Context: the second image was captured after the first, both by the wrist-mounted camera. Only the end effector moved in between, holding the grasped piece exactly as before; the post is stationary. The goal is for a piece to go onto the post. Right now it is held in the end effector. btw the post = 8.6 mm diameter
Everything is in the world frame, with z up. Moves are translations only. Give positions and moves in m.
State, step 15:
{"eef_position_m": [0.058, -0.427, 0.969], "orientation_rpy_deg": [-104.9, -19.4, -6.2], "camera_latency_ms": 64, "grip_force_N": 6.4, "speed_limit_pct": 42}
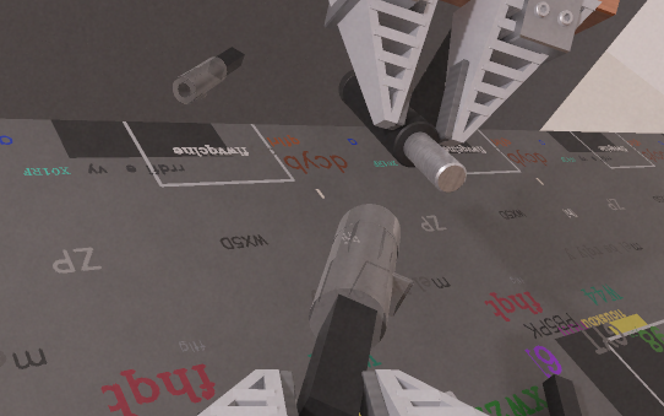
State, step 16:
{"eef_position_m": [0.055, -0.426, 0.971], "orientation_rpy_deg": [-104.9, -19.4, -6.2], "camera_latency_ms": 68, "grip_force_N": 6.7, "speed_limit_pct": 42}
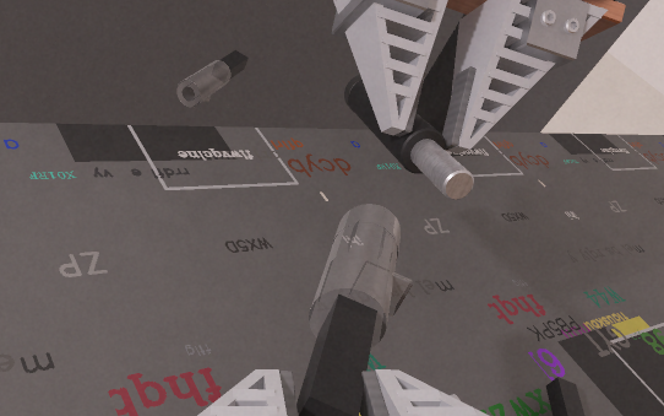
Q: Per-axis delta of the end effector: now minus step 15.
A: [-0.003, 0.001, 0.002]
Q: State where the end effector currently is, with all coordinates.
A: [0.055, -0.426, 0.971]
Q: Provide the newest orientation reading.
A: [-104.9, -19.4, -6.2]
